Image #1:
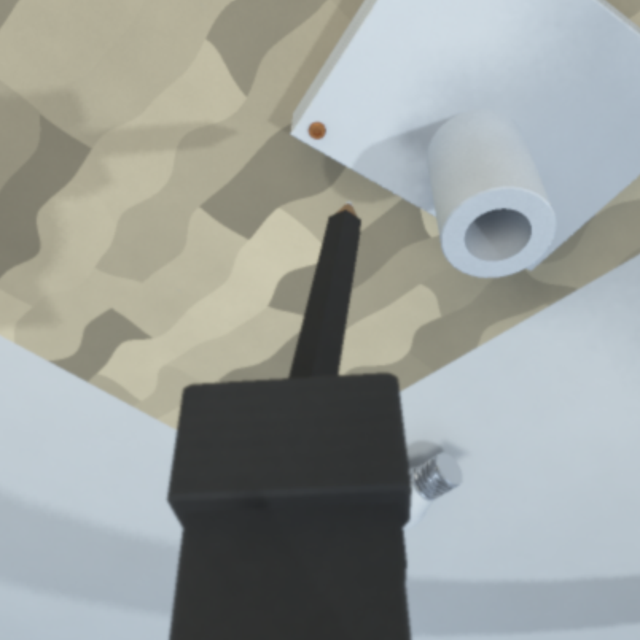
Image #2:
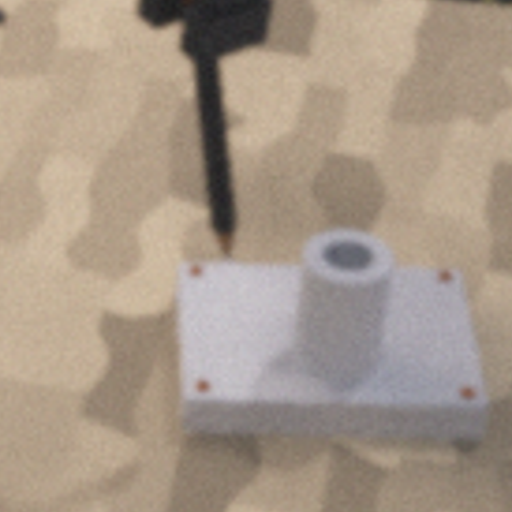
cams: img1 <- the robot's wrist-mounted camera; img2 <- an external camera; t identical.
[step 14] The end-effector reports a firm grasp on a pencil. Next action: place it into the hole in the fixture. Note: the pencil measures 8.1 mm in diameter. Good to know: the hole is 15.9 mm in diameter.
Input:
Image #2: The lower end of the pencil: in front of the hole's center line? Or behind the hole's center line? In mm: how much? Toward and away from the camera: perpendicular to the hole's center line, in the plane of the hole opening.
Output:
14 mm in front

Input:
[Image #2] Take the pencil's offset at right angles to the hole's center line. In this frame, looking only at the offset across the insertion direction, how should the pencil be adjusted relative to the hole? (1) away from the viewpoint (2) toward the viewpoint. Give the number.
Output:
1

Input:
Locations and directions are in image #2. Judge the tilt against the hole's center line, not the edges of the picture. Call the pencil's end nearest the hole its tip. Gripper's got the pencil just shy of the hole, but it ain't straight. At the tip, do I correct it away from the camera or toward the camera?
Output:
Away

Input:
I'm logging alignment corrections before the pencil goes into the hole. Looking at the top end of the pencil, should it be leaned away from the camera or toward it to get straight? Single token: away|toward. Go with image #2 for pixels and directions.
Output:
toward

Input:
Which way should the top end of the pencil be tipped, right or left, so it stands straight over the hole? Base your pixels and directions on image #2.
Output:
It should be tipped right.
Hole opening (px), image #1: (497, 235)
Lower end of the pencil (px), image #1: (349, 202)
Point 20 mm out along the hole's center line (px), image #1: (512, 290)
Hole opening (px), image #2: (348, 255)
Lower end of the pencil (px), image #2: (228, 262)
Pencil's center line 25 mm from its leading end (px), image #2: (220, 191)
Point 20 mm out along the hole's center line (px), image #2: (355, 201)
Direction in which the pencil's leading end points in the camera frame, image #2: [0.18, 0.80, 0.57]
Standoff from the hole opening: 4 mm
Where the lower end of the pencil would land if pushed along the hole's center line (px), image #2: (227, 272)
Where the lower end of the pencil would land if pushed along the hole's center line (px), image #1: (349, 194)

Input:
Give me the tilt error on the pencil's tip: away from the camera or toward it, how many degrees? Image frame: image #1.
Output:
Away from the camera, 10°

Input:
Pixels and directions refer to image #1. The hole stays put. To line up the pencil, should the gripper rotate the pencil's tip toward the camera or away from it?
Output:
Rotate the tip 10° toward the camera.

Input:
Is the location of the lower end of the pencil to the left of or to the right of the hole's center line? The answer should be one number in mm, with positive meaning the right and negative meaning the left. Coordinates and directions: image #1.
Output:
-33
